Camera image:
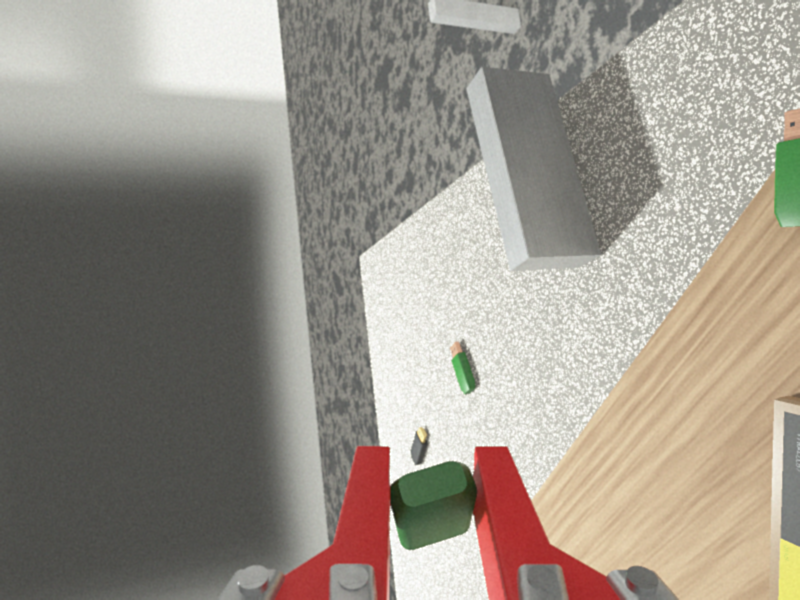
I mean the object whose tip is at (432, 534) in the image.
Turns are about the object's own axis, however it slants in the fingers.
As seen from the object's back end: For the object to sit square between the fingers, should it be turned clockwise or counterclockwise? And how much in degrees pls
16 deg clockwise
